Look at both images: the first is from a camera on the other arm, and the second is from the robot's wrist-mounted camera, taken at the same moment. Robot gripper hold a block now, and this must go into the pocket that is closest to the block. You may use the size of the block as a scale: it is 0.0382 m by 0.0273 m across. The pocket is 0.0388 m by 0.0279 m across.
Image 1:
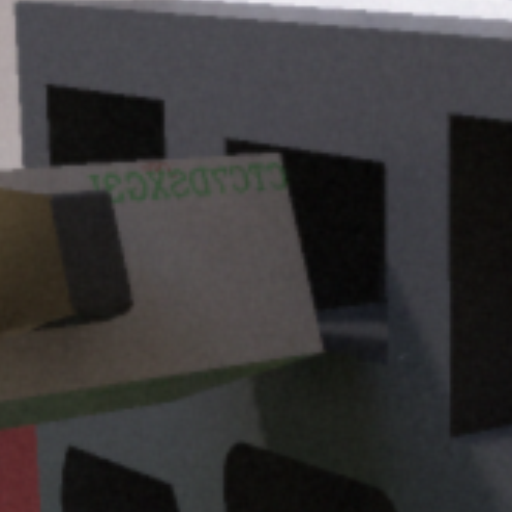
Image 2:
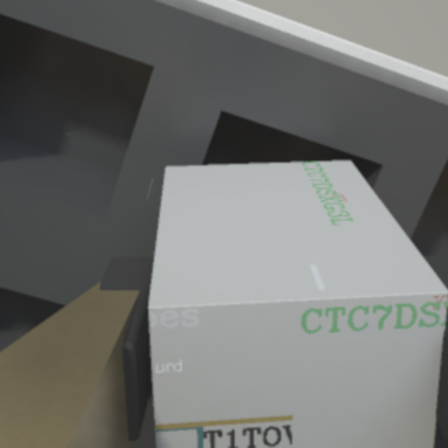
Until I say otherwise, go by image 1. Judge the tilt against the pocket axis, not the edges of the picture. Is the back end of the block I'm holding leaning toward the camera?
Yes.

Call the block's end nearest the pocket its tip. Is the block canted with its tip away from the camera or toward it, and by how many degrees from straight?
Tip away from the camera, 2.2°

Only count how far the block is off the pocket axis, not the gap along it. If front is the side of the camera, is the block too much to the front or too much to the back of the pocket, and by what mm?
Too much to the back, 5 mm.

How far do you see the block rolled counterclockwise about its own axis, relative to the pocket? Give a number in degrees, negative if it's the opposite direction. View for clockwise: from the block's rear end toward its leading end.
20.1

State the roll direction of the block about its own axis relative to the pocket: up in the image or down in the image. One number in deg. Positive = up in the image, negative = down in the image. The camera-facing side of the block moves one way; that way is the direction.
20.1

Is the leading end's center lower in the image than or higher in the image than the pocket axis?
lower

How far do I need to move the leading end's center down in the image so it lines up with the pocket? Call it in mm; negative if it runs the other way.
-4
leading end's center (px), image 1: [224, 282]
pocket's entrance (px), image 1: [303, 247]
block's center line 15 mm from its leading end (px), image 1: [132, 293]
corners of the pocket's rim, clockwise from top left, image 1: [224, 137], [385, 162], [387, 366], [230, 323]
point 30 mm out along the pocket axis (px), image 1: [115, 270]
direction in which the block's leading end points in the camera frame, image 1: [0.68, -0.13, 0.72]
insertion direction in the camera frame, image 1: [0.71, -0.14, 0.69]
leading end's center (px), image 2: [259, 224]
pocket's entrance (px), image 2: [281, 193]
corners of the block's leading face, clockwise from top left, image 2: [165, 166], [350, 160], [345, 278], [171, 286]
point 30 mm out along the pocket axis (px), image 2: [298, 257]
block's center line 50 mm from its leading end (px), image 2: [297, 383]
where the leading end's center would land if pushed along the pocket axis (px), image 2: [256, 205]
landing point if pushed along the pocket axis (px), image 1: [285, 274]

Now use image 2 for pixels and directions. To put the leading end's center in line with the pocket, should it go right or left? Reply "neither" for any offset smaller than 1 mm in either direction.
right

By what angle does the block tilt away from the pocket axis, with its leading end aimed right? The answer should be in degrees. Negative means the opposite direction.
-2.3

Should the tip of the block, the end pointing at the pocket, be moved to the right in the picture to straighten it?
Yes
